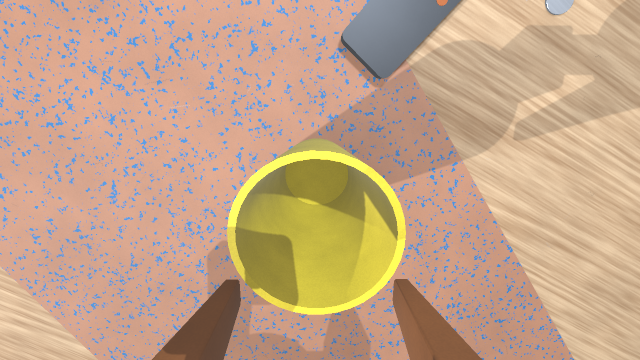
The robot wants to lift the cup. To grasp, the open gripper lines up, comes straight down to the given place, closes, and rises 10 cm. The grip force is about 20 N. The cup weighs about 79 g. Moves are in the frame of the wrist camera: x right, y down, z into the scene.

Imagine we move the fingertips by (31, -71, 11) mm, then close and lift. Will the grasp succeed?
No

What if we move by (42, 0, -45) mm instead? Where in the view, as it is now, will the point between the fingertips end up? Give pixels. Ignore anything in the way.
(454, 340)

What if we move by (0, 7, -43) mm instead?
(315, 359)
